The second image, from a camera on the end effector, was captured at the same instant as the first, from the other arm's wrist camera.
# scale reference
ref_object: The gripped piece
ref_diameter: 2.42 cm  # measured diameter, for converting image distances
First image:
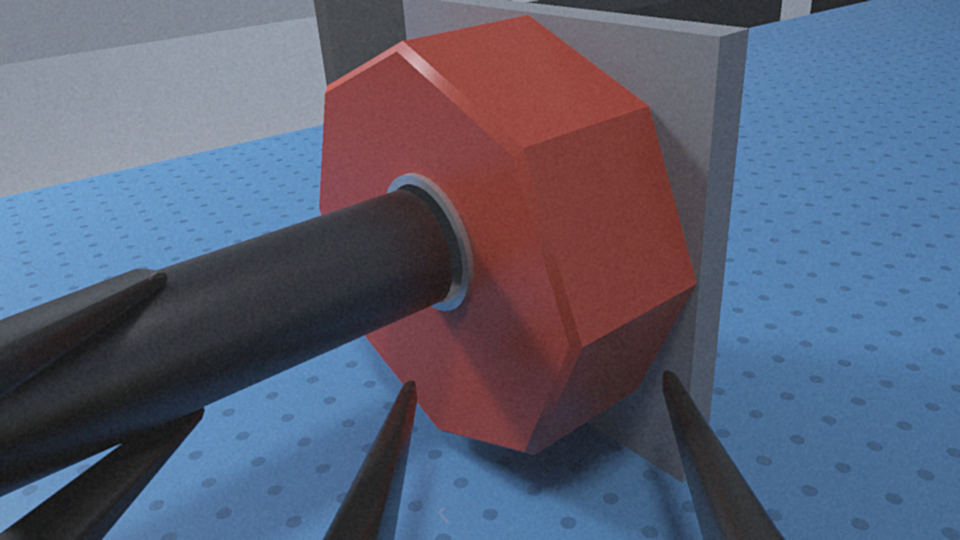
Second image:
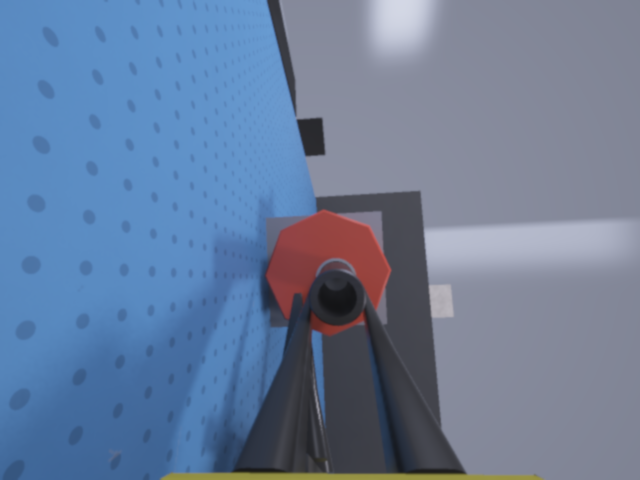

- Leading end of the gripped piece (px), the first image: [415, 247]
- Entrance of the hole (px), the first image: [423, 244]
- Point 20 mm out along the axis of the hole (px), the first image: [337, 277]
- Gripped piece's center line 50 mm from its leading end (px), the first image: [168, 343]
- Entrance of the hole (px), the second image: [336, 278]
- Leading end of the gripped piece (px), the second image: [336, 278]
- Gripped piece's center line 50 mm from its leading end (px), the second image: [336, 287]
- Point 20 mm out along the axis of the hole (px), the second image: [336, 281]
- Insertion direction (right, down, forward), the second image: [0.07, 0.02, 1.00]
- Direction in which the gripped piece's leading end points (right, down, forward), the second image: [0.07, 0.02, 1.00]
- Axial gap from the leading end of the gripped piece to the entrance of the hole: 2 mm
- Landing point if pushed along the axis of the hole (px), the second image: [336, 278]
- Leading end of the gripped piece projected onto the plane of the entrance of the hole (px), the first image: [423, 244]
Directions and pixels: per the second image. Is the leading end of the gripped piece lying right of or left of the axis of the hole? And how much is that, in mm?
0 mm
